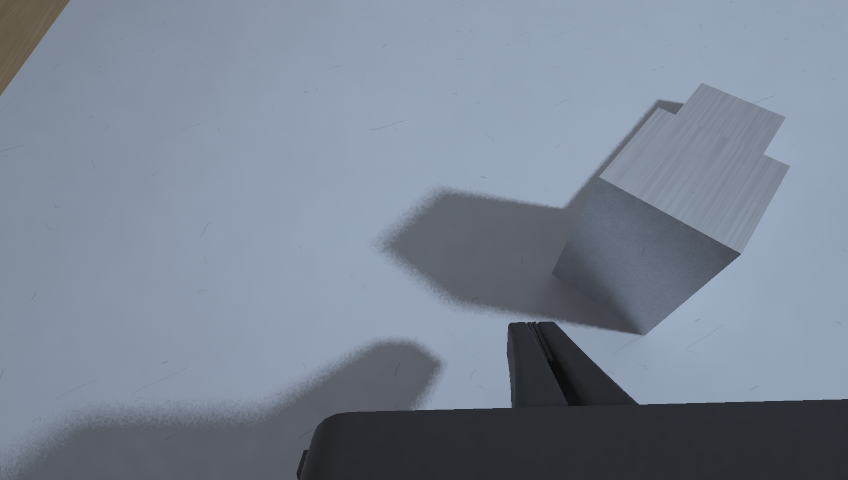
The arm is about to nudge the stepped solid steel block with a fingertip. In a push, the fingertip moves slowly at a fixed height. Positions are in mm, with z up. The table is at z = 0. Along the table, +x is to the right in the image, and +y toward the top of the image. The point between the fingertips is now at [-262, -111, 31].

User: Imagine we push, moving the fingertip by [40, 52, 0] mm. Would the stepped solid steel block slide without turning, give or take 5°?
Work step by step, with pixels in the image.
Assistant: The push goes from [530, 338] to [620, 198].
In the image, it goes mostly up.
The center of mass is at [669, 201]. Projected to the push's height, it's at [681, 185].
The push's line passes left of the center of mass.
Pushing up, left of the center of mass, turns it clockwise.
Answer: No.
